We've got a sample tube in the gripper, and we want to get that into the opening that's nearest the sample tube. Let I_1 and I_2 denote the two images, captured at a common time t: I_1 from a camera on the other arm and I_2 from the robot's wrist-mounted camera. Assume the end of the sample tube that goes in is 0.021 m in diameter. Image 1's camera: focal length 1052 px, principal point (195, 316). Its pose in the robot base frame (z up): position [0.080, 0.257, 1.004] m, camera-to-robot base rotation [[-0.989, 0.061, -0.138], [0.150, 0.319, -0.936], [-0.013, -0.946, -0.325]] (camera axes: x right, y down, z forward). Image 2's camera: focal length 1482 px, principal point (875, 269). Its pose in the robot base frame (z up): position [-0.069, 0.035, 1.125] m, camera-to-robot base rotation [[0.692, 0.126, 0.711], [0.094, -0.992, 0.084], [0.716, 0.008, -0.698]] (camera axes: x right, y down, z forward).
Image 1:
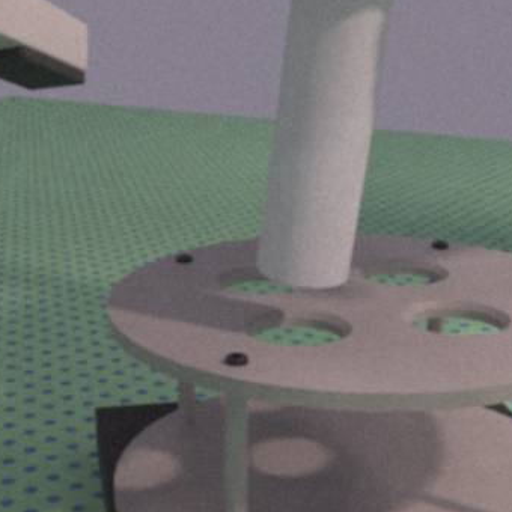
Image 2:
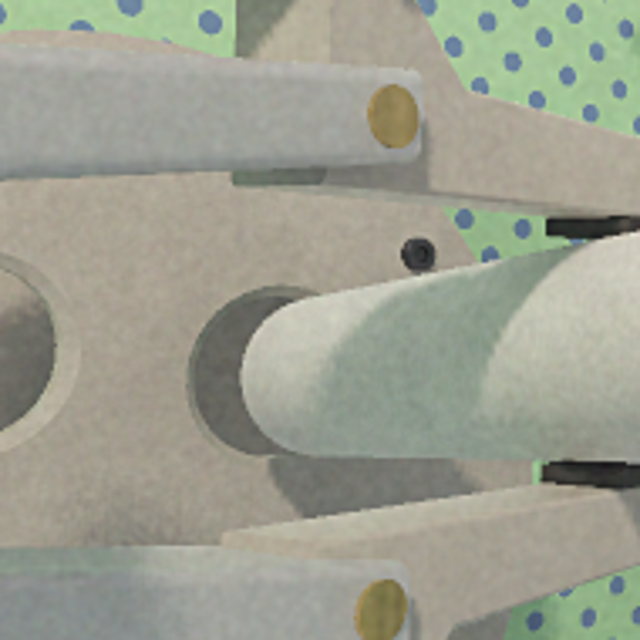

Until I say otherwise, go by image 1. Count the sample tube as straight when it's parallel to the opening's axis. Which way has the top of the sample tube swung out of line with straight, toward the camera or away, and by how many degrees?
Toward the camera, 3°

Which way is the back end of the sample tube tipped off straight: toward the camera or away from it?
The back end is tipped toward the camera.

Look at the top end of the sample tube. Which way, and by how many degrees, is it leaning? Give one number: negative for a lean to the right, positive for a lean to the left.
-7°

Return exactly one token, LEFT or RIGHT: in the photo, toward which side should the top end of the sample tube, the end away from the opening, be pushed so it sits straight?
LEFT
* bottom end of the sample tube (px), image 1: (301, 274)
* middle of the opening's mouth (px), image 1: (296, 327)
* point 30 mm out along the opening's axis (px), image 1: (299, 201)
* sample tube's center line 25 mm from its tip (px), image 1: (316, 168)
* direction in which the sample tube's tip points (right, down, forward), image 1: [-0.10, 0.92, 0.39]
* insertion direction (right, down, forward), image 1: [0.01, 0.95, 0.32]
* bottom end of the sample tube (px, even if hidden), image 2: (320, 376)
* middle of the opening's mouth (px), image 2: (281, 377)
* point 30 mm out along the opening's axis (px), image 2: (385, 391)
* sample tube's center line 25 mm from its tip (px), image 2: (396, 369)
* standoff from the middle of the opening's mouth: 13.1 mm
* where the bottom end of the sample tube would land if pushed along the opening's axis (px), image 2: (277, 370)
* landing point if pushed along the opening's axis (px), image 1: (300, 328)
